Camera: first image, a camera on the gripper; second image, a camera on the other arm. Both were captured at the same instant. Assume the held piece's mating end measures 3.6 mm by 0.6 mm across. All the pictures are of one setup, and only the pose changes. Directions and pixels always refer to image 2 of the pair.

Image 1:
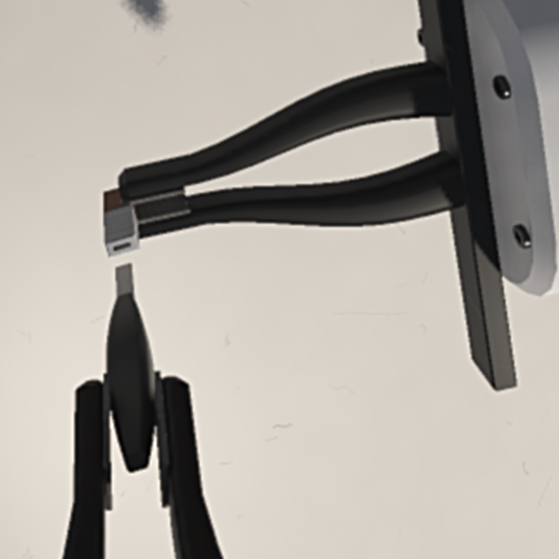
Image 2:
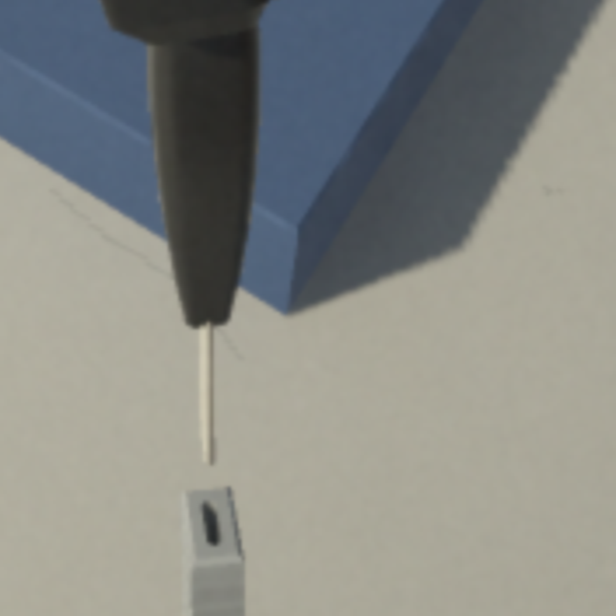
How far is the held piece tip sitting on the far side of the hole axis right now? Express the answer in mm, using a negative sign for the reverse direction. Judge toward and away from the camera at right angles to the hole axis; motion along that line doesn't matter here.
0.0
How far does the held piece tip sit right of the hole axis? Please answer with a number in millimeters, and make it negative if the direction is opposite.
-0.2
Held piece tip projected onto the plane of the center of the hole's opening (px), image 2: [208, 522]
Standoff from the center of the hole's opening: 7.2 mm

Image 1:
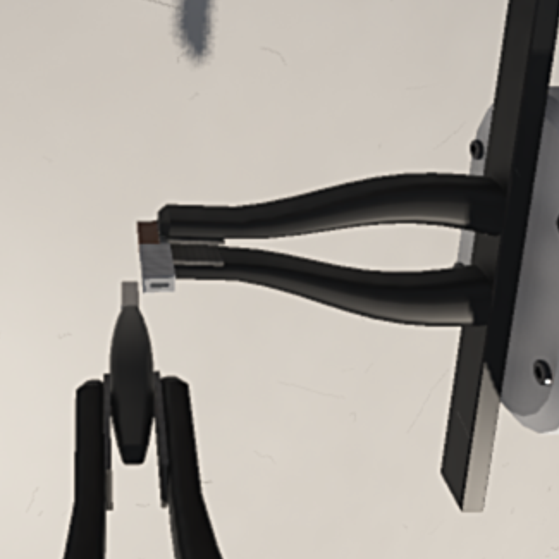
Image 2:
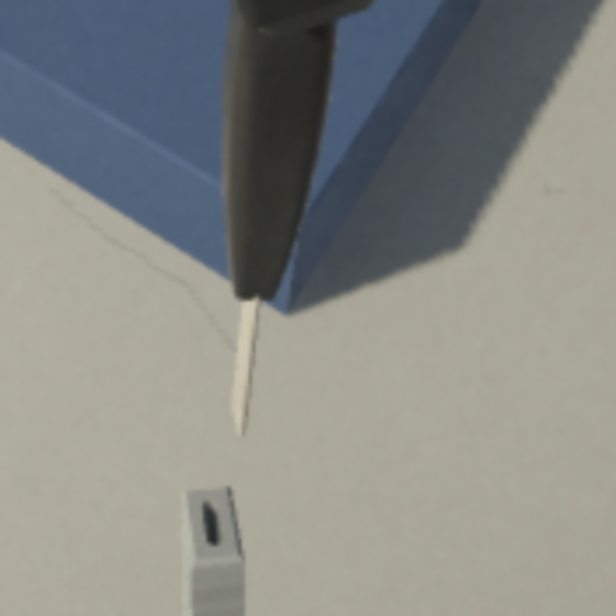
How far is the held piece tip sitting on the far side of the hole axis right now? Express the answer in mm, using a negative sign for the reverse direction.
6.5
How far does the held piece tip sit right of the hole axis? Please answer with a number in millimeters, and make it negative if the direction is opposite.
2.0
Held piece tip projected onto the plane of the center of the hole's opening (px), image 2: [238, 452]
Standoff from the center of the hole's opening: 3.2 mm

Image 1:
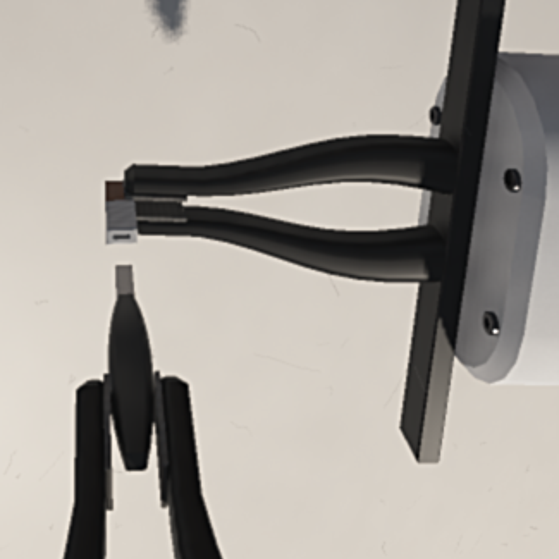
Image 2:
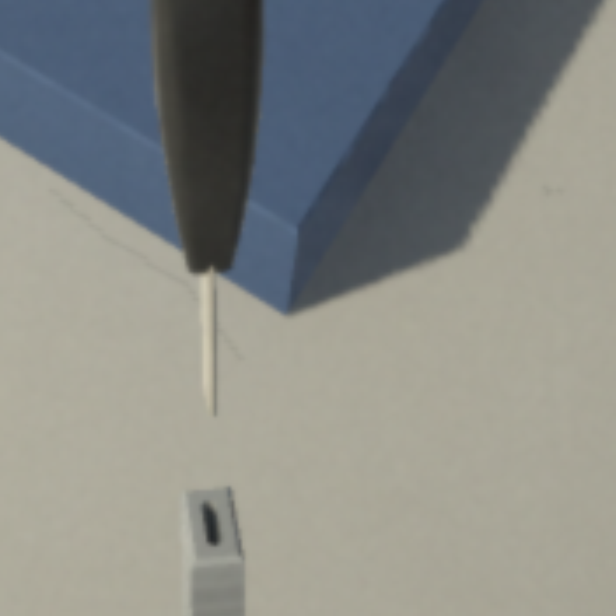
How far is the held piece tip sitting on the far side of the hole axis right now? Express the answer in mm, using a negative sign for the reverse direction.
0.0
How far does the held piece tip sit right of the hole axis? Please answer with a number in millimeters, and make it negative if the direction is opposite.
0.0
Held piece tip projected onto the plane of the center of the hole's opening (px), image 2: [211, 522]
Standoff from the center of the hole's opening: 11.6 mm

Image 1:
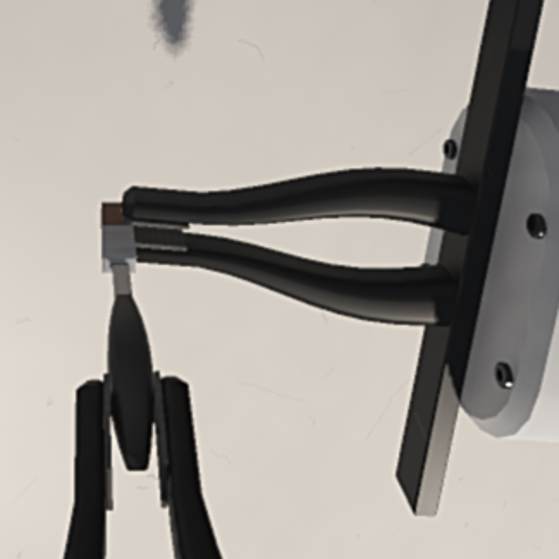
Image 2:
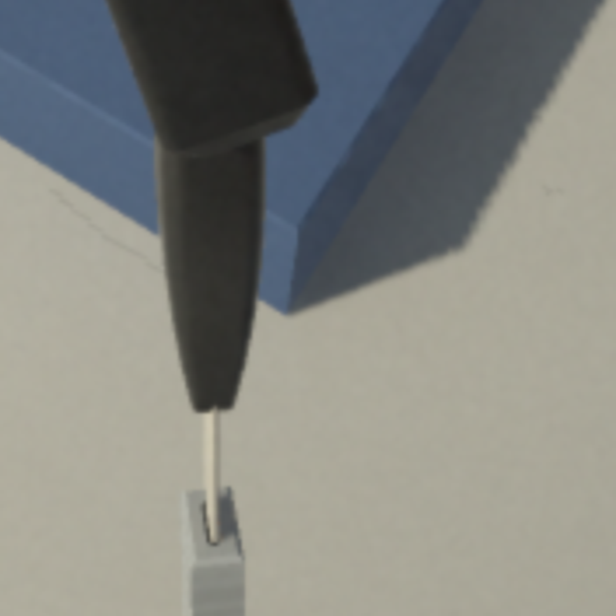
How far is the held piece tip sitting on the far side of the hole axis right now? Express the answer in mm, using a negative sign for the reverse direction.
-0.2
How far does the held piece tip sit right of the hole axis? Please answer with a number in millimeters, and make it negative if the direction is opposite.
0.1
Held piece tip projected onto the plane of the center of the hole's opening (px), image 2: [212, 525]
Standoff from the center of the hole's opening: 0.2 mm
